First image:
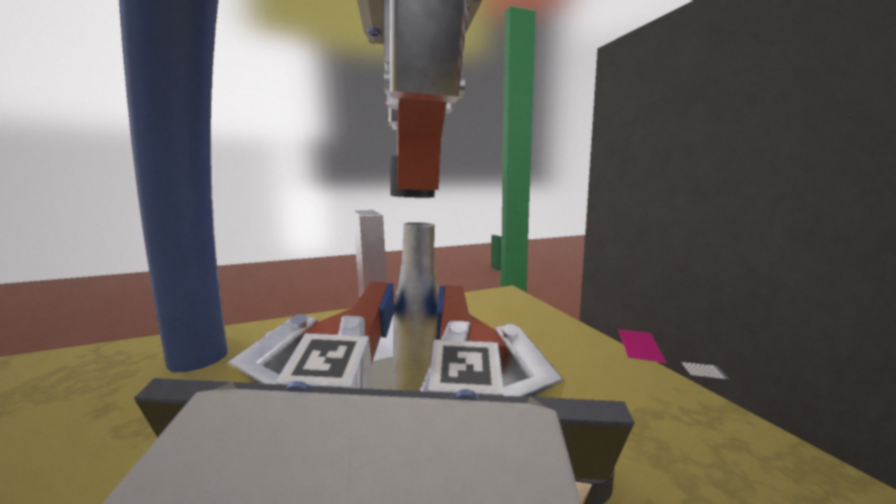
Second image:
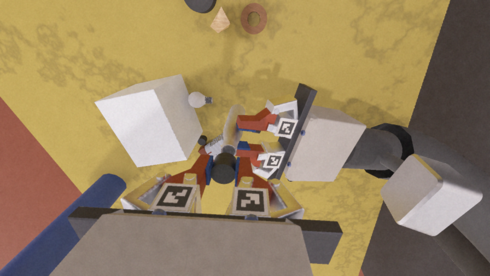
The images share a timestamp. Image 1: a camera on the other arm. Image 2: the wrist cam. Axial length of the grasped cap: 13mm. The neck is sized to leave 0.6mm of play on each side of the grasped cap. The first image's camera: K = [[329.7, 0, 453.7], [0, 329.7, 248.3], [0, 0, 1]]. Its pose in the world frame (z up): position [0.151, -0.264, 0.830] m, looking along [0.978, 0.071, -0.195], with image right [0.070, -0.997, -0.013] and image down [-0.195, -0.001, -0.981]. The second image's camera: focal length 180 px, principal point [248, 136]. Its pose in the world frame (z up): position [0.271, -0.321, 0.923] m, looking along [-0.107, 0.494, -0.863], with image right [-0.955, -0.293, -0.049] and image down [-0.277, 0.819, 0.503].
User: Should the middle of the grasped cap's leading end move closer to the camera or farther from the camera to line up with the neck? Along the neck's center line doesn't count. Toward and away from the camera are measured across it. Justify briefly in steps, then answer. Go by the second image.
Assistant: The second image: leading end at [225, 161], neck at [228, 151]
The first image: leading end at [412, 196], neck at [419, 223]
Let g be the gap along the axis, d the offset away from the second image's camera, and s the offset to the right in the second image
s ≈ -0.4 mm
In the second image it looks 7.2 mm out along the axis: 0.54 g + 0.84 d = 7.2
In the first image it looks 9.5 mm out along the axis: 0.99 g + 0.01 d - 0.14 s = 9.5
Solving: g = 9.5 mm, d = 2.5 mm
Answer: closer

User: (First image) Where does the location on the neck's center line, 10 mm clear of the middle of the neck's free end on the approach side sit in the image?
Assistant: [419, 195]

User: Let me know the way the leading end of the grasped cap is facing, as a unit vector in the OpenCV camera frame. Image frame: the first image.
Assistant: [-0.04, 0.98, 0.21]

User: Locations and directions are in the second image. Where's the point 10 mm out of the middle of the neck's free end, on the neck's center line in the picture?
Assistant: [226, 159]

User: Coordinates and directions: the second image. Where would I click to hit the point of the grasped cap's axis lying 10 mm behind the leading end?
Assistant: [223, 171]

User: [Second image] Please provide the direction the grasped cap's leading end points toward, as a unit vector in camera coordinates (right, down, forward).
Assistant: [0.02, -0.46, 0.89]

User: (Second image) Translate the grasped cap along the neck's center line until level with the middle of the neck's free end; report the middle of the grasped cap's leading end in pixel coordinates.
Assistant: [227, 154]

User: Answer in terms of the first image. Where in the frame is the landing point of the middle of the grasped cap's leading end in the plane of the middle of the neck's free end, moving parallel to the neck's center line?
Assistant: [412, 223]

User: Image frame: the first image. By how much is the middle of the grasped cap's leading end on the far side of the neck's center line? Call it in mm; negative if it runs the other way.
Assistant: 0.6
